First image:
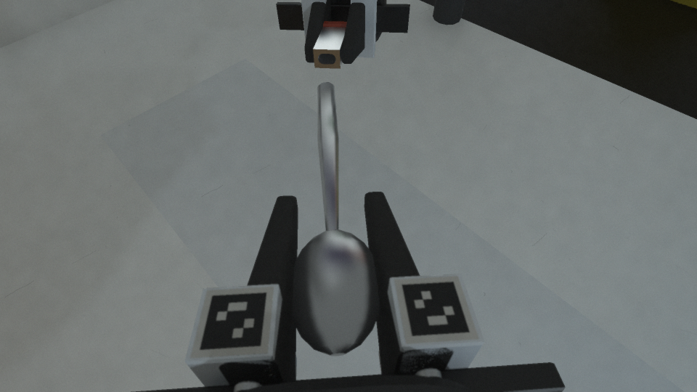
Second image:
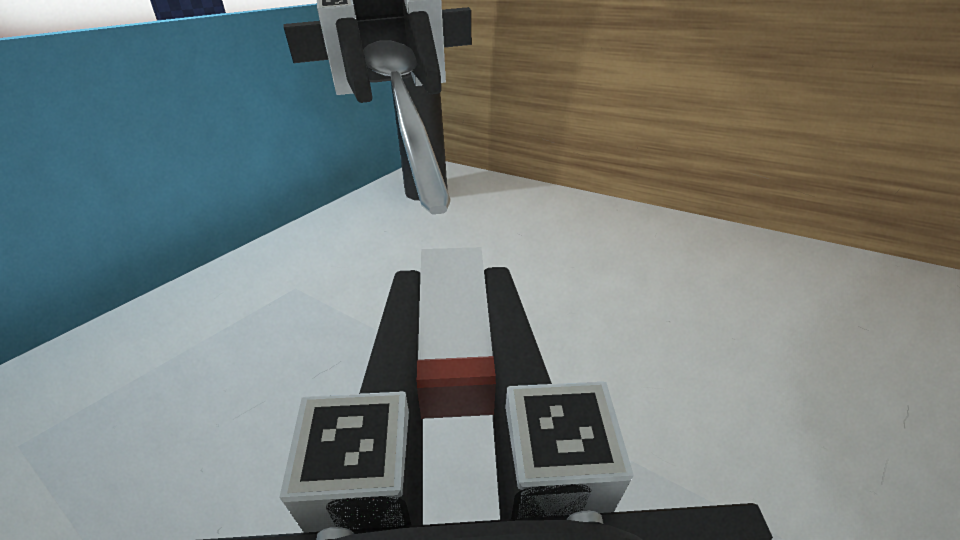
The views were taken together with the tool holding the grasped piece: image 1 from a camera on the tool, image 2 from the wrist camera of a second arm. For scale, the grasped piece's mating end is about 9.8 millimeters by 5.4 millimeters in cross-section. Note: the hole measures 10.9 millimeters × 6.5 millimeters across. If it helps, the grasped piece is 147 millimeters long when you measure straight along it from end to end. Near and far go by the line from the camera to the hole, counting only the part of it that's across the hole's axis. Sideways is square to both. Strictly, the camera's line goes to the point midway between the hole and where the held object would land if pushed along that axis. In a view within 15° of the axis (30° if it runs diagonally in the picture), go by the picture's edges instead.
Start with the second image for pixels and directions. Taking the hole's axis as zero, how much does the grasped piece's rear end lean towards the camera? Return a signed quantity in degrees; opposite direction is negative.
1

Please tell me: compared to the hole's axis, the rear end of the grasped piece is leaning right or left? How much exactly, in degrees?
left, 11 degrees

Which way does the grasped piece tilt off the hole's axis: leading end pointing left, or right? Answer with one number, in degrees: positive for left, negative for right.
-11

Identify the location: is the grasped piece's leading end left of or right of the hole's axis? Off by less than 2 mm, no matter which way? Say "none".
left

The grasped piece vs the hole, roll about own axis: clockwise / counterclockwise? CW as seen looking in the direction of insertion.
counterclockwise

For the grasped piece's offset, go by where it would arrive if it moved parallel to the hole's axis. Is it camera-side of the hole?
No.

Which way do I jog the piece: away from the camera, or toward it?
toward
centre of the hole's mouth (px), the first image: [326, 59]
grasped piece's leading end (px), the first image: [325, 85]
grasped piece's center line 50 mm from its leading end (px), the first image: [328, 136]
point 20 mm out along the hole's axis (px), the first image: [321, 74]
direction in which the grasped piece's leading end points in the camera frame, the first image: [-0.07, -0.69, 0.72]
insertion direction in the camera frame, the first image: [0.12, -0.71, 0.70]
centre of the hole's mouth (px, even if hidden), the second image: [452, 263]
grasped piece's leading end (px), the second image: [438, 210]
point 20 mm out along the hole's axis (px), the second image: [450, 219]
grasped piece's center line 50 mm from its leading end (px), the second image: [413, 133]
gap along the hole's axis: 27.8 mm
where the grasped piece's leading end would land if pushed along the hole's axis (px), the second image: [438, 270]
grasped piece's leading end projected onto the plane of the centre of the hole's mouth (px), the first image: [333, 62]

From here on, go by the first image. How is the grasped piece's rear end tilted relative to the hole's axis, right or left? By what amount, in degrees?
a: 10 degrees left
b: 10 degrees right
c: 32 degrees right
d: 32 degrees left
b

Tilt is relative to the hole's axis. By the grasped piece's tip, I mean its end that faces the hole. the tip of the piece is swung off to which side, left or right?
left

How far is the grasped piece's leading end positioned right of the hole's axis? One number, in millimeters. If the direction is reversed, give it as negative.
4.3

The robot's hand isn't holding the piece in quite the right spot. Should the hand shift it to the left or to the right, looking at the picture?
It should shift it to the left.
